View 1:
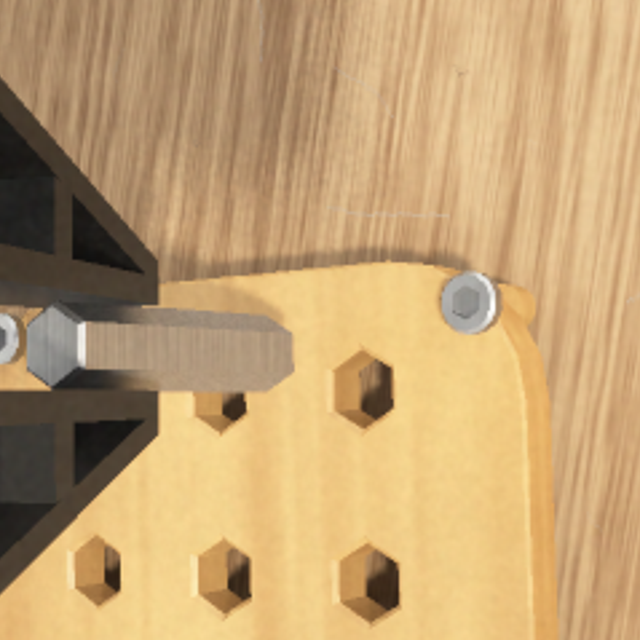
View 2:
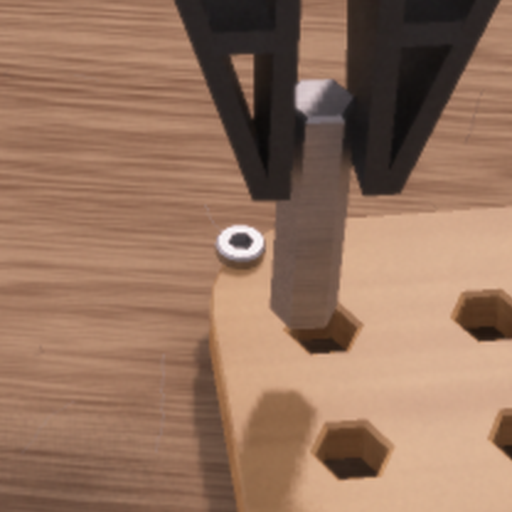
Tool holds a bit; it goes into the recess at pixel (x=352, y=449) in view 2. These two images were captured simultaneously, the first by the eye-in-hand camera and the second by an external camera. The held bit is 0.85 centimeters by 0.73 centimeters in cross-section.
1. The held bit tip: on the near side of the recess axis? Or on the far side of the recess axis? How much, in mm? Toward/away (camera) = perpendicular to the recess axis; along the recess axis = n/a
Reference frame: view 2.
far side, 13.3 mm
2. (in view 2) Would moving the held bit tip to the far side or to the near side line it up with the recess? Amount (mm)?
near side, 13.3 mm
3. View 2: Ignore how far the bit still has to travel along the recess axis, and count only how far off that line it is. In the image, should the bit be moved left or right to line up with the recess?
Right
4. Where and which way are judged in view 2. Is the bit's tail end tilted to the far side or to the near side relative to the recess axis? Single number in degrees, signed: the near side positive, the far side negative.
0.0
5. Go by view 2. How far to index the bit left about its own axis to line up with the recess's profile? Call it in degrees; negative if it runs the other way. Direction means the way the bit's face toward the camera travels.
-1.7
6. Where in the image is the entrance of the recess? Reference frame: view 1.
[216, 395]
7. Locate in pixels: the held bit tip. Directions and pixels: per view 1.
[268, 353]
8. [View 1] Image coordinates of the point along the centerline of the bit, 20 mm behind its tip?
[150, 349]
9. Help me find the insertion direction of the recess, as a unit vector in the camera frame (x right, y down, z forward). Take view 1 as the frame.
[0.55, 0.01, 0.84]
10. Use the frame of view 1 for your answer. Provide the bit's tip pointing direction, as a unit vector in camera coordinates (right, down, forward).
[0.55, 0.01, 0.84]
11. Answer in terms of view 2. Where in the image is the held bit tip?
[303, 310]
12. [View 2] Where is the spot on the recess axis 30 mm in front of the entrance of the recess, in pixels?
[373, 273]
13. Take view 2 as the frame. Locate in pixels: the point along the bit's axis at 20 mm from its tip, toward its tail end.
[313, 189]
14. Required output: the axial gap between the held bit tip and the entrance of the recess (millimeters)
9.5 mm
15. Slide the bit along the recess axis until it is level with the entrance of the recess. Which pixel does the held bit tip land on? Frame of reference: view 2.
[298, 362]
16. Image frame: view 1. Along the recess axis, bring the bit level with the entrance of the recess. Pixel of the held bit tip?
[316, 355]
